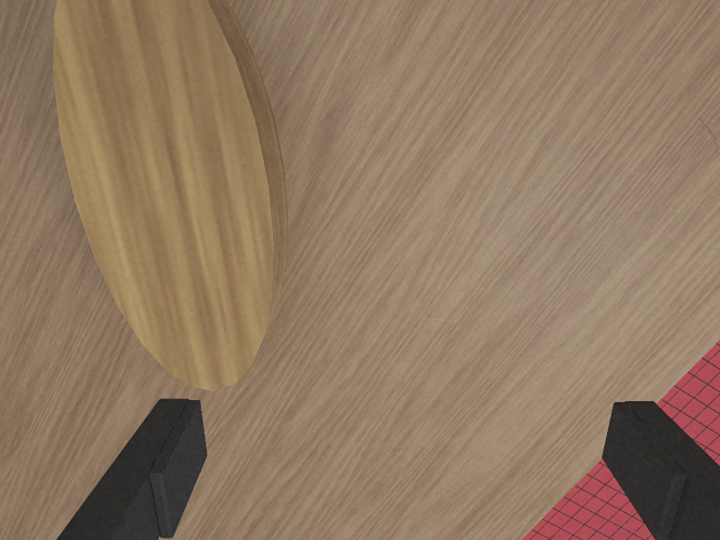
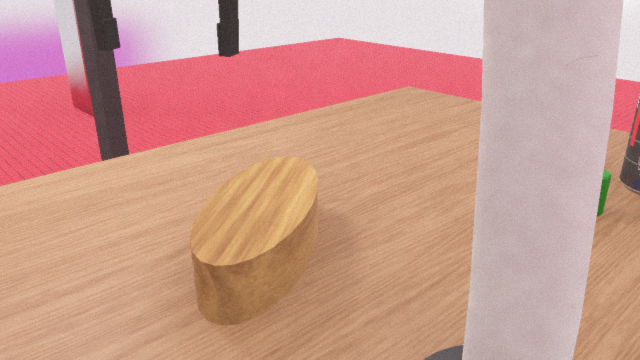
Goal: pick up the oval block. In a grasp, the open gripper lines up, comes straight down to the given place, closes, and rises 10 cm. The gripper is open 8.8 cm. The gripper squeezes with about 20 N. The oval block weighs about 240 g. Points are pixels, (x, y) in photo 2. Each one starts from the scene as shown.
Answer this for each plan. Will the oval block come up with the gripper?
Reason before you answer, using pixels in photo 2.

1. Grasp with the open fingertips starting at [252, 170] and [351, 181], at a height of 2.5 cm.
Way in: clear.
The fingers overlap it by 1.6 cm from their tips.
They meet a corner or a slope.
That's too steep for friction to hold.
Answer: No

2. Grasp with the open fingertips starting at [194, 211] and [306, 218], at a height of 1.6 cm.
Way in: a finger hits the oval block at [307, 193].
Answer: No

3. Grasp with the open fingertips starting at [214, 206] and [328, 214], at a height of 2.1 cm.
Way in: clear.
The fingers overlap it by 2.0 cm from their tips.
Width at the pads: 7.1 cm
Once gripped, the pads press on it head-on.
Weight: about 240 g
Center of mass: [262, 225], 2.3 cm horizontally from the middle of where it's gripped
The pads can hold that.
Answer: Yes

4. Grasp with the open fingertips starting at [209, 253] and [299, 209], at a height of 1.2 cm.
Way in: a finger hits the oval block at [209, 221].
Answer: No

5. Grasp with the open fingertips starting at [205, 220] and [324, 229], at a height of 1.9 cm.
Way in: clear.
The fingers overlap it by 2.1 cm from their tips.
Width at the pads: 7.2 cm
Once gripped, the pads press on it head-on.
Weight: about 240 g
Center of mass: [262, 225], 0.3 cm horizontally from the middle of where it's gripped
The pads can hold that.
Answer: Yes
